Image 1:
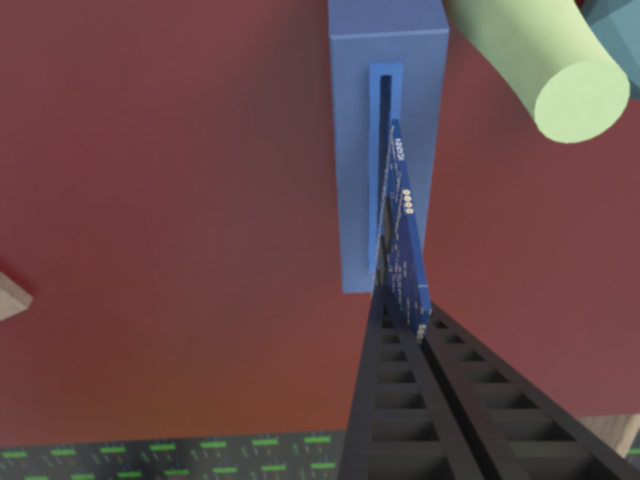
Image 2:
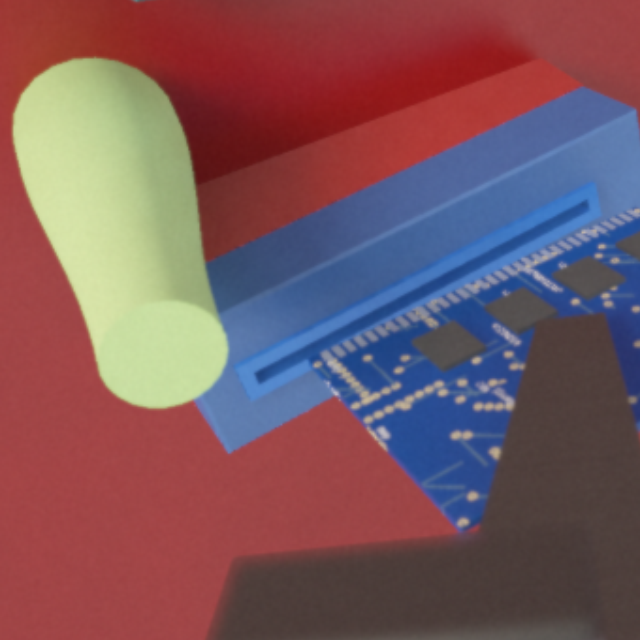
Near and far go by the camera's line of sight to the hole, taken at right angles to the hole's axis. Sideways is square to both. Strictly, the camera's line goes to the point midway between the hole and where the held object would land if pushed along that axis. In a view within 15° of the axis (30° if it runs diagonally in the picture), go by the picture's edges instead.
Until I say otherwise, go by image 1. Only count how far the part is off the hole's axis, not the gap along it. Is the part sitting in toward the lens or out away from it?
out

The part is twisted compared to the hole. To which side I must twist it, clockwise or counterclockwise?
Counterclockwise

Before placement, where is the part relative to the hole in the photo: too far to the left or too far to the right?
It's too far to the left.
